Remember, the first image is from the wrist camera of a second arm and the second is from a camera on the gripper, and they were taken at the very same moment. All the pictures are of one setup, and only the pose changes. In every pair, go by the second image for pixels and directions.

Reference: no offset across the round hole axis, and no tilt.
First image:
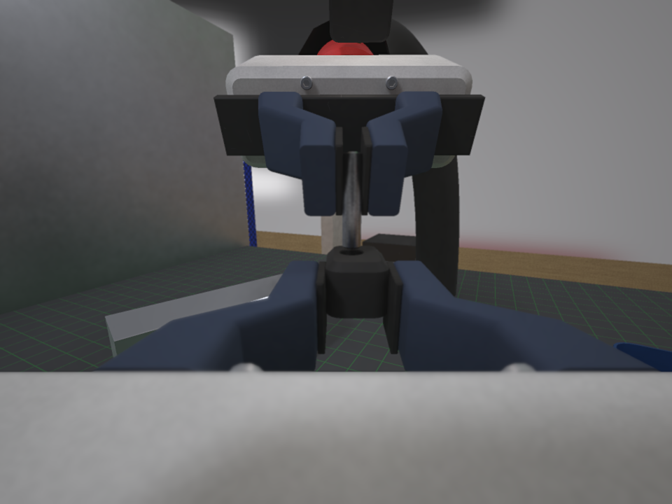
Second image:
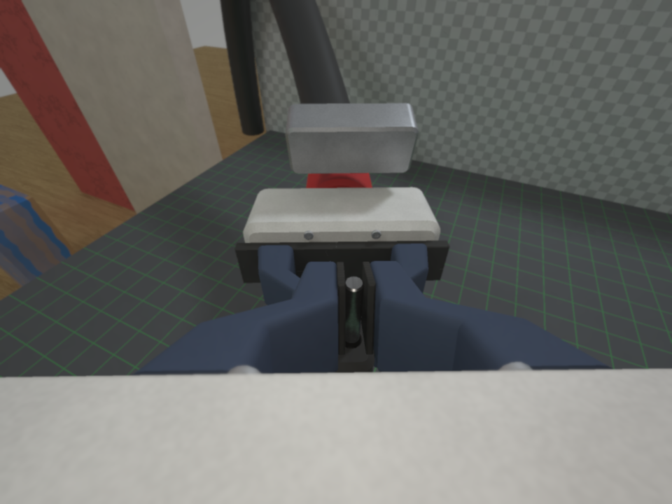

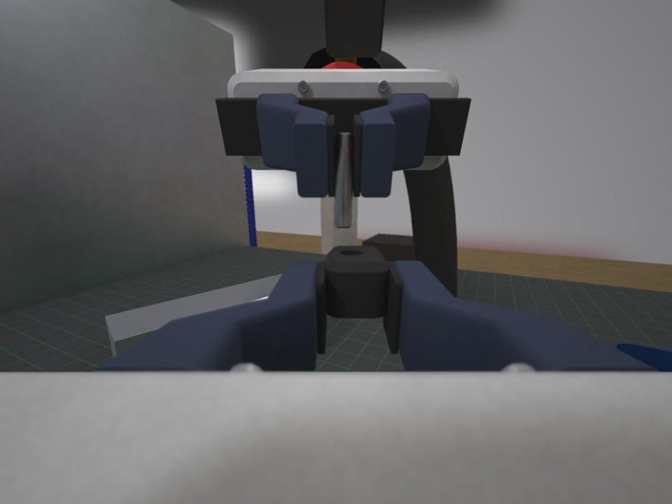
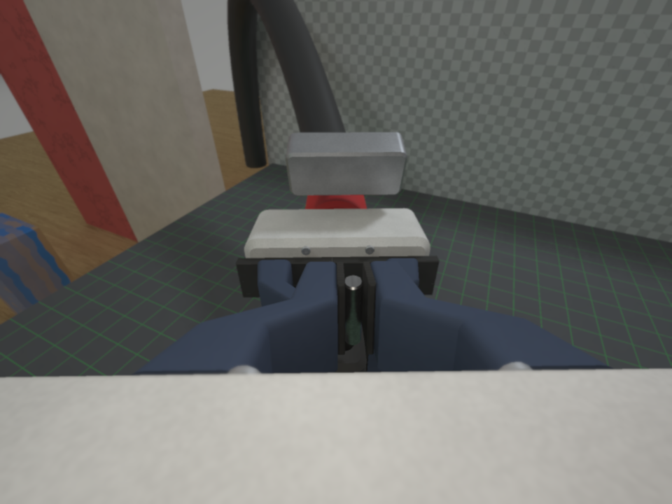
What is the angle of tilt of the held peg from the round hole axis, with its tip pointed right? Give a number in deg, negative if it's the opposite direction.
+1
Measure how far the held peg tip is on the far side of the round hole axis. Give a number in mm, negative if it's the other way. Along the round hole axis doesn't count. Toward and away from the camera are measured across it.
-3.7
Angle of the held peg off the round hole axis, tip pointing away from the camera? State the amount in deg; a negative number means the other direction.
+3

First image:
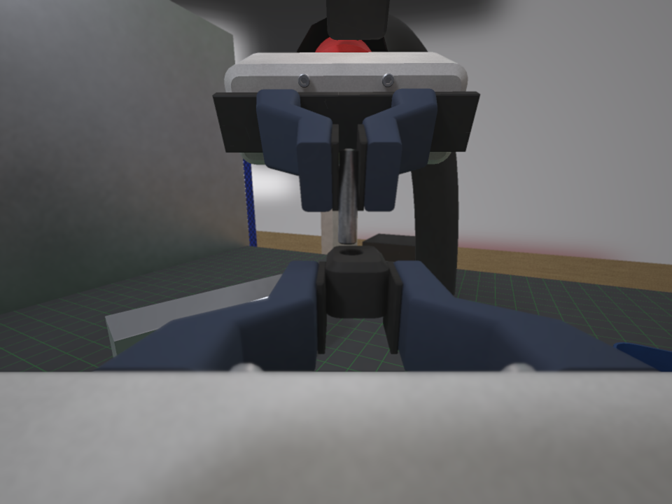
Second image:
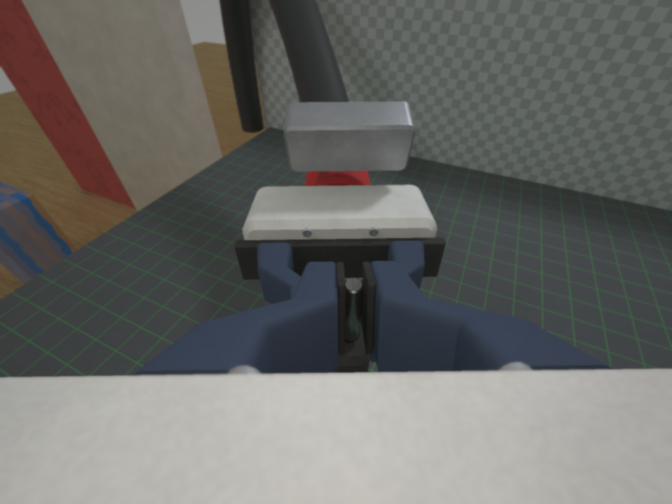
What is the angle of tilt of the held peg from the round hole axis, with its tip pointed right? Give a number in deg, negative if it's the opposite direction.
0
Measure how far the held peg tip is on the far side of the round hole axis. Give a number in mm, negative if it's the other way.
-1.6
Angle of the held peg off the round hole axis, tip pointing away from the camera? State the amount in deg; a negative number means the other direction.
+2

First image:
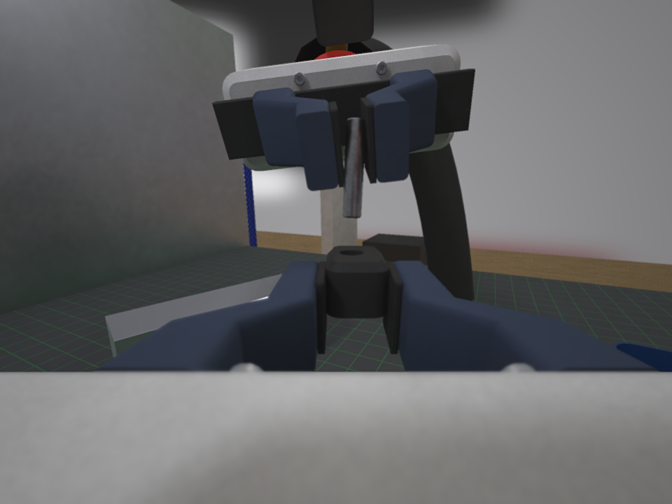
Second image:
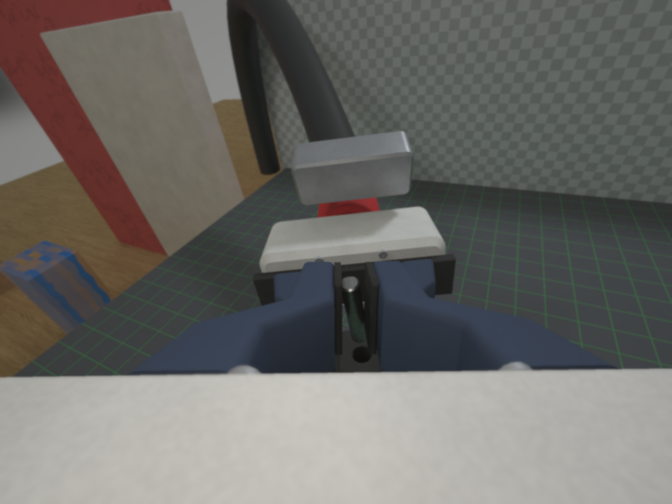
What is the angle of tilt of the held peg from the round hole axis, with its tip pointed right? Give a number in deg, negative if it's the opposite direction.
+2
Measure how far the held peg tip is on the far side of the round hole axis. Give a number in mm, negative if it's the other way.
-0.2
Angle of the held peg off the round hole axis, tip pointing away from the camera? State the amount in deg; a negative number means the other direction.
+5

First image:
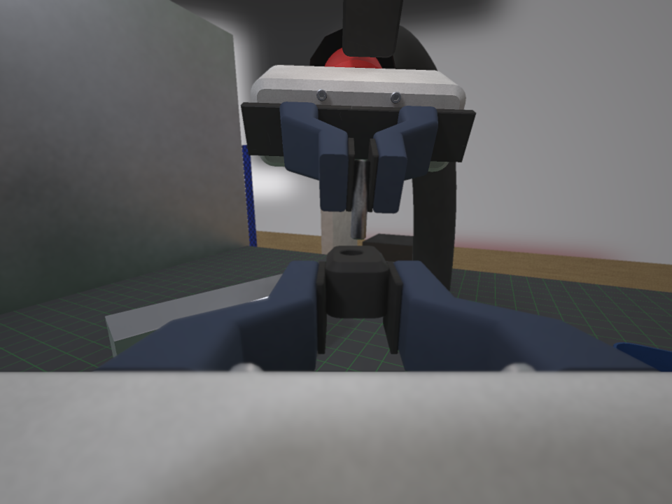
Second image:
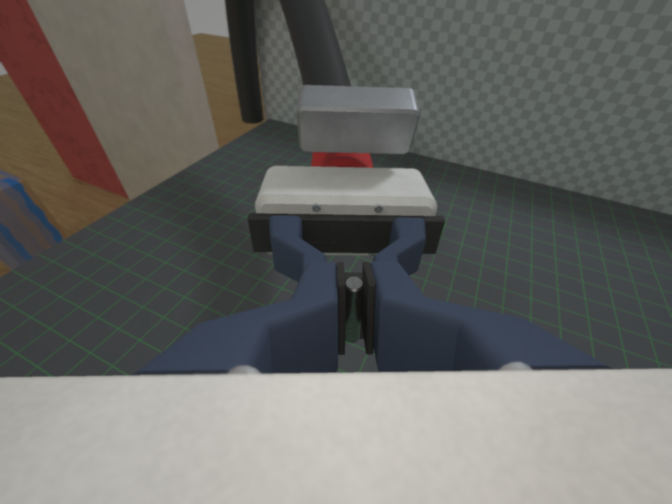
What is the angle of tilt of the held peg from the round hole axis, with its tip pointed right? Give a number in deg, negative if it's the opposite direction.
+2
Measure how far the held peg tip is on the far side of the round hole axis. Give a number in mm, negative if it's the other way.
-20.2
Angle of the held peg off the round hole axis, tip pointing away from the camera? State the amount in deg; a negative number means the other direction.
-1

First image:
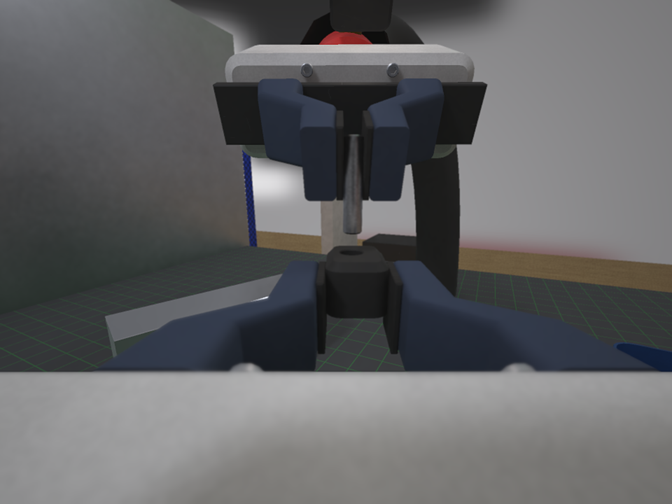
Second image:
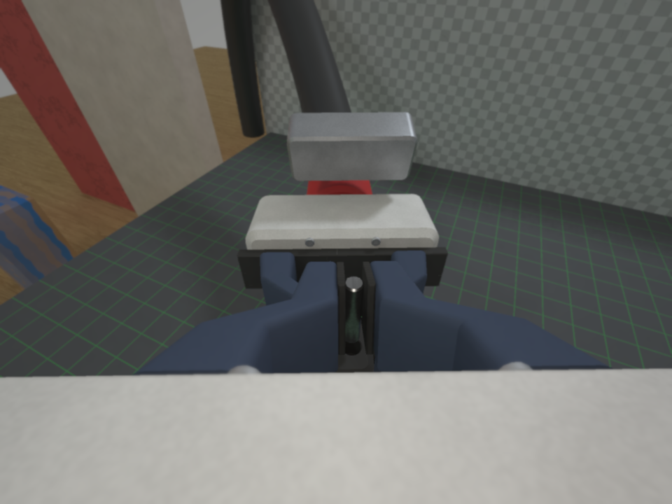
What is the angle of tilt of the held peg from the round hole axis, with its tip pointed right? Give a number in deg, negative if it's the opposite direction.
0
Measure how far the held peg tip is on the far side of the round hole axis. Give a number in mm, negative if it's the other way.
+0.1
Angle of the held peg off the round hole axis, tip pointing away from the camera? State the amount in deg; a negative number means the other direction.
0
